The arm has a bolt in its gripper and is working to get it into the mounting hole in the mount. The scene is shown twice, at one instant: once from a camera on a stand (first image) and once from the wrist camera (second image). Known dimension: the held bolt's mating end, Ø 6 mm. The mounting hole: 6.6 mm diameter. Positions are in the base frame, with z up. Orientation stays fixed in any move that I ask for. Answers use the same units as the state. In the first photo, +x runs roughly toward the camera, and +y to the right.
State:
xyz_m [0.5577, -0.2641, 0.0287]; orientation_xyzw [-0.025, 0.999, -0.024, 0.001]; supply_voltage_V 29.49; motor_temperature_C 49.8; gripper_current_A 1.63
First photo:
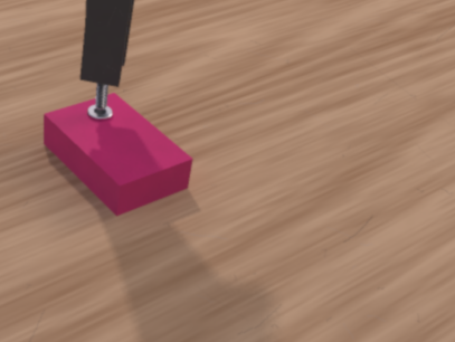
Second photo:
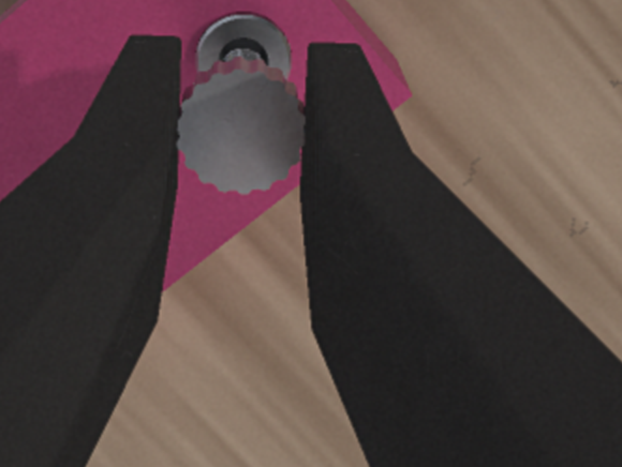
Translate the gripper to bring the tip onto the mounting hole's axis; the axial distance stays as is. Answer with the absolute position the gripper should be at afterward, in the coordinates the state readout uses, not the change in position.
[0.5576, -0.2644, 0.0287]
